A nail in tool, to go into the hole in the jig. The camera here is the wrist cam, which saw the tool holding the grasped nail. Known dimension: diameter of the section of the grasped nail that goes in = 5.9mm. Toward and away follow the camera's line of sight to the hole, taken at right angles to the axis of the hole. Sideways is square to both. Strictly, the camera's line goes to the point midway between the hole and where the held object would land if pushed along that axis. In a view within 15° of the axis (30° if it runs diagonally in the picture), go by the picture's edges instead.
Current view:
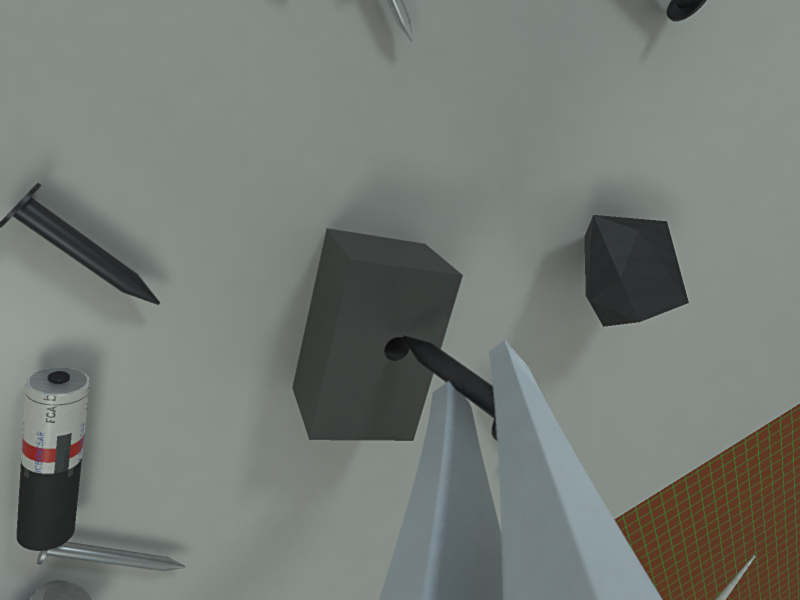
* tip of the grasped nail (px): [403, 336]
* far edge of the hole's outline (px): [403, 357]
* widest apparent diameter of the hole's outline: 27 px
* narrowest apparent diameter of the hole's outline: 22 px
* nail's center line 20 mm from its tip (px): [456, 374]
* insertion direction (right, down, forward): [-0.33, -0.38, 0.86]
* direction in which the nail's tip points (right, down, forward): [-0.63, -0.41, 0.66]
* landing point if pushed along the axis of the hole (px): [401, 333]
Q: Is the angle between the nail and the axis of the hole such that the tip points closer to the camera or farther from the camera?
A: closer
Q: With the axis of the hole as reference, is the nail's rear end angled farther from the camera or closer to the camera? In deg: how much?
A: 16 deg farther
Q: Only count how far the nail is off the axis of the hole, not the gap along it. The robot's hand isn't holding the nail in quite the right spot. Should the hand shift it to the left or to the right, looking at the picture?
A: It should shift it to the left.
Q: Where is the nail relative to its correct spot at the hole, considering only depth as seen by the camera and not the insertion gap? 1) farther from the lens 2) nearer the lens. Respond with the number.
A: 2
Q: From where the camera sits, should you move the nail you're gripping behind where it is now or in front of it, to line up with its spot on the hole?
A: Behind
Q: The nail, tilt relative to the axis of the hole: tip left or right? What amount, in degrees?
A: 13 deg left
